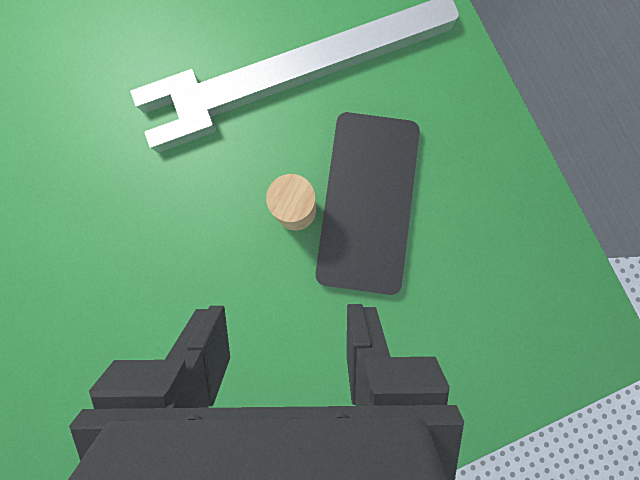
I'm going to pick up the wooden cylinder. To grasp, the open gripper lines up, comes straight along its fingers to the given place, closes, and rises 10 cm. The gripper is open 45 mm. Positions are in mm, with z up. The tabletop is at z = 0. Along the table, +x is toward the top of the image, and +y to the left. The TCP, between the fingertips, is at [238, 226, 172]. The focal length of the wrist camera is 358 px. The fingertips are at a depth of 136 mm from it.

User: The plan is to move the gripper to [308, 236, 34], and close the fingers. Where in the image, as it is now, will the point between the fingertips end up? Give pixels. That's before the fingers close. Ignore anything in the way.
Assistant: [292, 211]

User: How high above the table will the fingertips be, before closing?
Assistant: 34 mm

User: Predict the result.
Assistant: It's held firmly, and lifts cleanly.

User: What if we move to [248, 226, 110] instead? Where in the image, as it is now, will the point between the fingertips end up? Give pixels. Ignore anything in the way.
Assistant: [297, 294]

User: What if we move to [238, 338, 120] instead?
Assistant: [84, 315]

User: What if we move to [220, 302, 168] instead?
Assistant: [91, 376]

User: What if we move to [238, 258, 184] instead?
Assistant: [192, 336]

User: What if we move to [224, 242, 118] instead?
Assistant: [267, 342]

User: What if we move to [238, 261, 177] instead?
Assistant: [192, 333]

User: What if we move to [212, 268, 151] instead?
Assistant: [194, 384]

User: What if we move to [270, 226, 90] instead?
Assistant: [300, 256]
